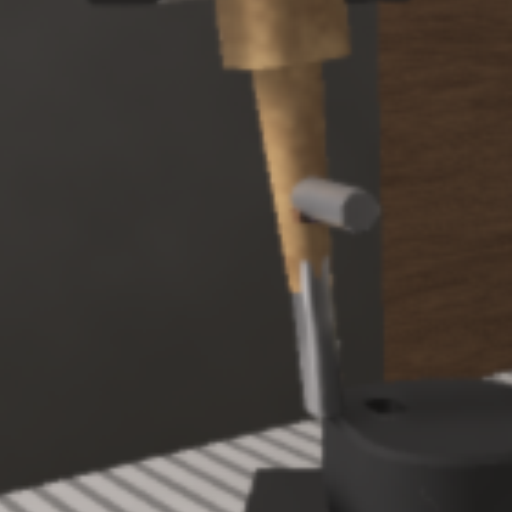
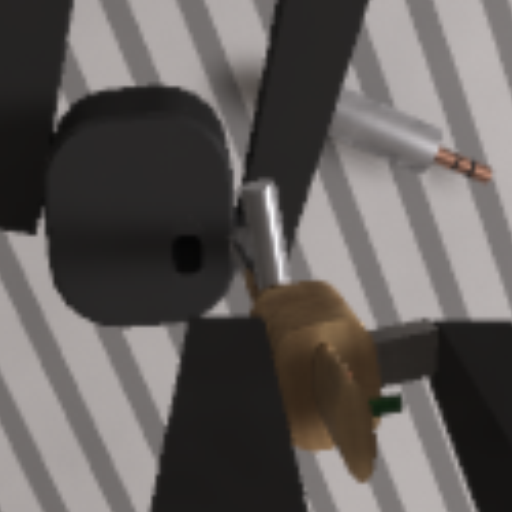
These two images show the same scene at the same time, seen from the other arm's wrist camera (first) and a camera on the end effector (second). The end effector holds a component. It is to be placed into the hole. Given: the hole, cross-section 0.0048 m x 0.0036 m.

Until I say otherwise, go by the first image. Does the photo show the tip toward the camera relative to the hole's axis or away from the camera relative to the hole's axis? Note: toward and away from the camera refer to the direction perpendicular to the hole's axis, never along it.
toward
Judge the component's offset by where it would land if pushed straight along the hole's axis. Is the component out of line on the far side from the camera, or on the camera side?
On the camera side, 2.9 mm.
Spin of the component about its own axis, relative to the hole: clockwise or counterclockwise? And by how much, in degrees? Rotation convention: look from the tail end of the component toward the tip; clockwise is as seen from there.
Hard to tell from this view: probably between 9.0° clockwise and 19.0° counterclockwise. I'd look again from closer, or from another side.
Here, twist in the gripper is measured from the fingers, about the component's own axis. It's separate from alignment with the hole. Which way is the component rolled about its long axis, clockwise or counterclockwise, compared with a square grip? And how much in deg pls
Can't tell exactly from this view: somewhere between 4.0° clockwise and 24.0° counterclockwise. I'd look again from closer, or from another side.
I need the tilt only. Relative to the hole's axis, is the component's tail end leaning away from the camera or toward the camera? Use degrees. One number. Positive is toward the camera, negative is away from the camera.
2.8
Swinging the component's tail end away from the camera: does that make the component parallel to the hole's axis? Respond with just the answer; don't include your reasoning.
yes
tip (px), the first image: (325, 409)
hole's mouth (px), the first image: (385, 405)
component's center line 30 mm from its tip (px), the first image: (289, 91)
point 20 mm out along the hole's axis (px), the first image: (390, 201)
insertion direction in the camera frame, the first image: [0.01, 0.94, 0.34]
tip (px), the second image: (241, 244)
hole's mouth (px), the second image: (187, 254)
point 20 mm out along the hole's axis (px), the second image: (190, 314)
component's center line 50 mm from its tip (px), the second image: (344, 413)
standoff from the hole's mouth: 0.3 mm
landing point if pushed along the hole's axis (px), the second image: (241, 243)
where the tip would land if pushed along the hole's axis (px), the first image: (325, 413)
